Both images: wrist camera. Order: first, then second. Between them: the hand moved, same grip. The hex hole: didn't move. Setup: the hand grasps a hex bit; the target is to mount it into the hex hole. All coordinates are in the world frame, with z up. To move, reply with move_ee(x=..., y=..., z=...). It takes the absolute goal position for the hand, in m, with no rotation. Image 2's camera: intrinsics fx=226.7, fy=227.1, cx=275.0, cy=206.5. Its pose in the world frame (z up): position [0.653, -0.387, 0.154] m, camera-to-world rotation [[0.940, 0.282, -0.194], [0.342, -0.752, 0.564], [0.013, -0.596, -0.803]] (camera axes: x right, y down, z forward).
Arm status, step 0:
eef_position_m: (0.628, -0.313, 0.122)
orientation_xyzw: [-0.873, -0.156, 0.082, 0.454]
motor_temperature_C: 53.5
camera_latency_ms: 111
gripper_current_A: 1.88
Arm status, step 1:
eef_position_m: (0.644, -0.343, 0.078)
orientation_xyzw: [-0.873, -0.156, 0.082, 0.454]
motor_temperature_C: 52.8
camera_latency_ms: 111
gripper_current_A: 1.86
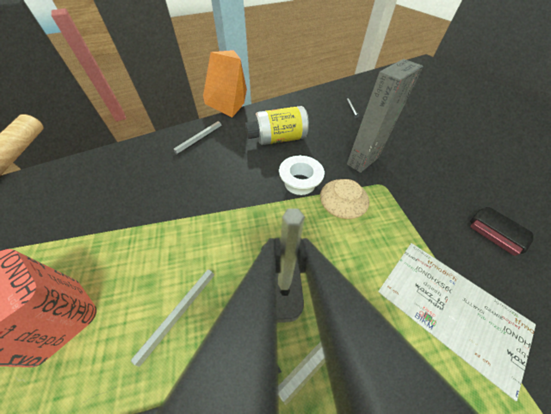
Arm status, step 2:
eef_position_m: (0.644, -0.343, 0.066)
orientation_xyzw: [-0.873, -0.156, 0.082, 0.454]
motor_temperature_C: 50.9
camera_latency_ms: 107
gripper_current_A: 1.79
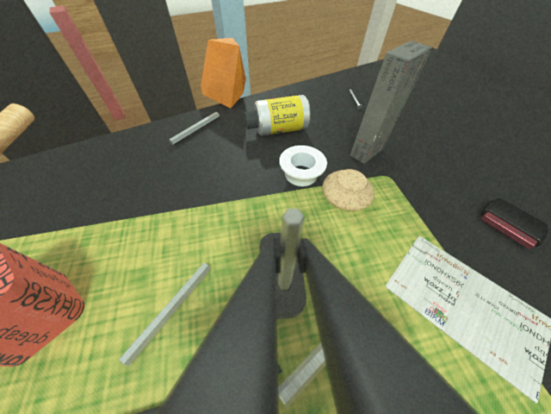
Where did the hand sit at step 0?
(0.628, -0.313, 0.122)
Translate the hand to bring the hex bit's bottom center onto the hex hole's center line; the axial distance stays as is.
move_ee(x=0.644, y=-0.337, z=0.066)
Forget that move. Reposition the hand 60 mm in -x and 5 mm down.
move_ee(x=0.584, y=-0.343, z=0.061)
